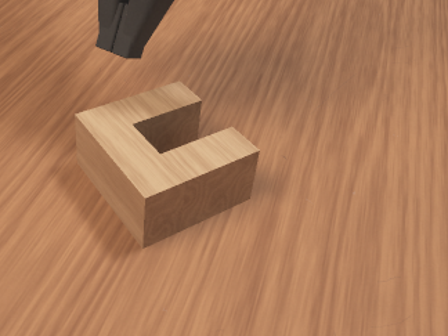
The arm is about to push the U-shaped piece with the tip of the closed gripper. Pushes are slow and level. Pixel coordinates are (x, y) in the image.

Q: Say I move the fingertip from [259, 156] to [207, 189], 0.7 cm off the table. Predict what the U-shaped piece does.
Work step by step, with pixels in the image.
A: In the image, it goes mostly left.
The center of mass is at [156, 159]. Projected to the push's height, it's at [156, 173].
The push's line passes below the center of mass.
Pushing left, below the center of mass, turns it clockwise.
Answer: It slides, and turns clockwise by about 25° (seen from above).
